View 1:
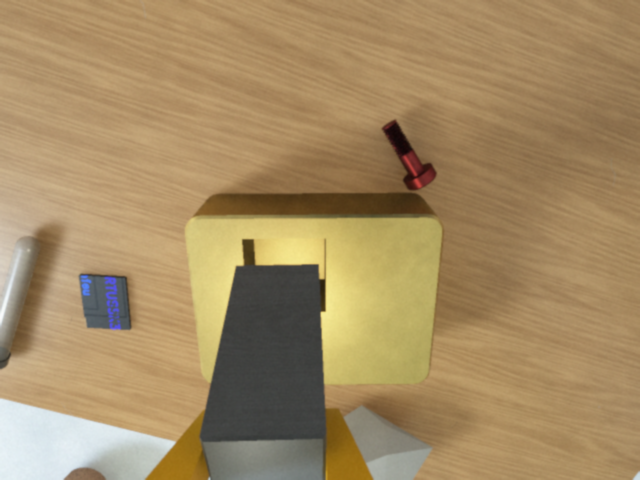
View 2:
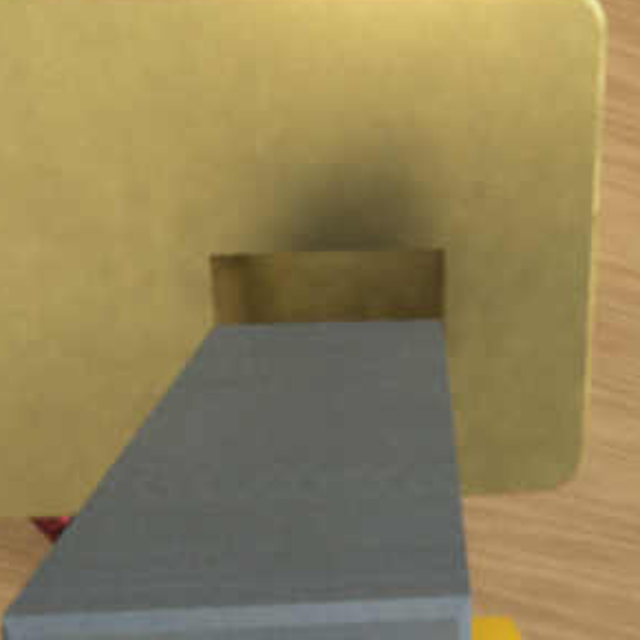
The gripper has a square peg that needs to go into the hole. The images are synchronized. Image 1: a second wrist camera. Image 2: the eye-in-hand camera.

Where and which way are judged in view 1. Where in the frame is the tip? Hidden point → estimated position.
(279, 294)

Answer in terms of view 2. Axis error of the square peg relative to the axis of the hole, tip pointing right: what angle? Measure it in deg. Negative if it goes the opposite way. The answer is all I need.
3

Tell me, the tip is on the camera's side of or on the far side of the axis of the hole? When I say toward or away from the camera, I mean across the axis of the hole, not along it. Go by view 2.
Far side

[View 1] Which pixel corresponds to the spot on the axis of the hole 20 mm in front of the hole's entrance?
(281, 298)

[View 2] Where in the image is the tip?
(331, 430)

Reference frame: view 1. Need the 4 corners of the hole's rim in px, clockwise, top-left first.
(241, 238), (325, 238), (325, 311), (247, 312)

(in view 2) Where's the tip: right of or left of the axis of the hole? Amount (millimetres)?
Right, 1.1 mm

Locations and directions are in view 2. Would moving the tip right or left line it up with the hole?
Left

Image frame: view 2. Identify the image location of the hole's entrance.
(332, 356)

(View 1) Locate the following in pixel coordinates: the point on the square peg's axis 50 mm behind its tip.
(272, 401)

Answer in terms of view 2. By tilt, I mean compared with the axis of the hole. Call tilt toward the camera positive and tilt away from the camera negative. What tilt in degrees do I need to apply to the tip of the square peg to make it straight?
+12°

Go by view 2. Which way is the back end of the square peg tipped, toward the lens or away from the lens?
Toward the lens

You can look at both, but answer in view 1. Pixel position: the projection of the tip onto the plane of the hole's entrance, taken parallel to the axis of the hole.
(283, 274)

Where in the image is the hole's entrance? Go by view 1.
(285, 276)

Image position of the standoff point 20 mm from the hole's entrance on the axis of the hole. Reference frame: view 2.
(324, 429)

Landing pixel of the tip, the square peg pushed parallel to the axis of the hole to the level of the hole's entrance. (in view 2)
(338, 361)

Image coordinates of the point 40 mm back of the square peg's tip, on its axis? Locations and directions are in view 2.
(298, 582)

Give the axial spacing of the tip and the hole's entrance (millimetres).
18.9 mm

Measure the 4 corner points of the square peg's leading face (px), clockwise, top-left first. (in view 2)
(222, 330), (435, 324), (437, 528), (227, 537)
